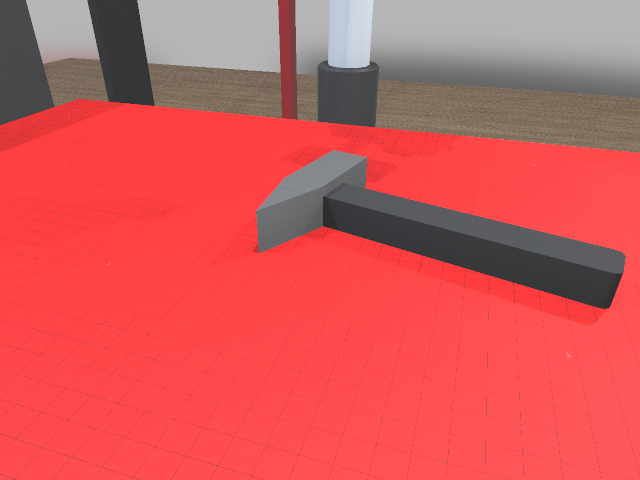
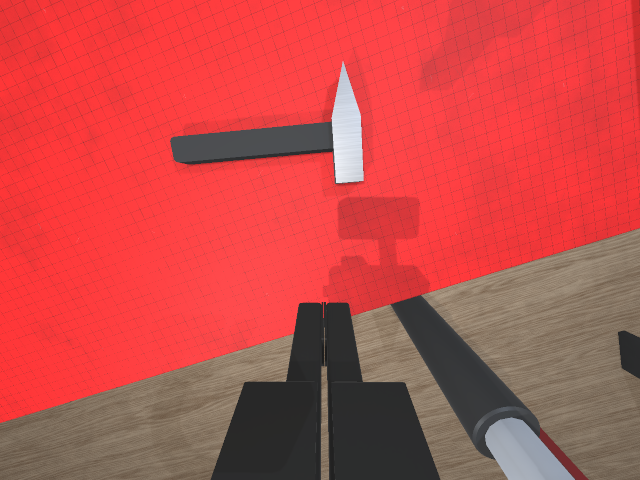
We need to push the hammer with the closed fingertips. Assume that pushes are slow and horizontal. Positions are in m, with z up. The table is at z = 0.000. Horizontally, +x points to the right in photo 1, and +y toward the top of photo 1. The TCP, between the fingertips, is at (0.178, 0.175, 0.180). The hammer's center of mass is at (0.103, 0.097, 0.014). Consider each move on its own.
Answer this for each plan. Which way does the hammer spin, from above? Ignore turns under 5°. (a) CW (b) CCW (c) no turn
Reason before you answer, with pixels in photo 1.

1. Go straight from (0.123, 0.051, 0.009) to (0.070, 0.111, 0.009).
Center of mass: (329, 196)
Path: (364, 236) to (281, 194)
Looking along the push, its line passes 0.015 m left of the center of mass.
Pushing on the left turns it clockwise.
Answer: a

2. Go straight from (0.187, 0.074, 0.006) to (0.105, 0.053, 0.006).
Center of mass: (329, 196)
Path: (461, 222) to (333, 238)
Looking along the push, its line passes 0.043 m left of the center of mass.
Pushing on the left turns it clockwise.
Answer: a

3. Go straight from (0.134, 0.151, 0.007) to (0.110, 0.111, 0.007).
Center of mass: (329, 196)
Path: (368, 175) to (338, 197)
Looking along the push, its line passes 0.001 m right of the center of mass.
That leaves almost no lever to turn it.
Answer: c

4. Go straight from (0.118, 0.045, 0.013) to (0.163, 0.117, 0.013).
Center of mass: (329, 196)
Path: (357, 235) to (413, 185)
Looking along the push, its line passes 0.041 m right of the center of mass.
Pushing on the right turns it counterclockwise.
Answer: b

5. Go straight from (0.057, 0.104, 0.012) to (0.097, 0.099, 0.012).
Center of mass: (329, 196)
Path: (261, 193) to (320, 197)
Looking along the push, its line passes 0.001 m left of the center of mass.
That leaves almost no lever to turn it.
Answer: c

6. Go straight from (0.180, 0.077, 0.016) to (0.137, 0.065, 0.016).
Center of mass: (329, 196)
Path: (452, 206) to (385, 215)
Looking along the push, its line passes 0.041 m left of the center of mass.
Pushing on the left turns it clockwise.
Answer: a

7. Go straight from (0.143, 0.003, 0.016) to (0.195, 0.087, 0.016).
Center of mass: (329, 196)
Path: (412, 272) to (470, 200)
Looking along the push, its line passes 0.084 m right of the center of mass.
Pushing on the right turns it counterclockwise.
Answer: b

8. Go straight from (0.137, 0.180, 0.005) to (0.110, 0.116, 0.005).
Center of mass: (329, 196)
Path: (368, 164) to (339, 196)
The line of the push goes through the center of mass.
That leaves almost no lever to turn it.
Answer: c
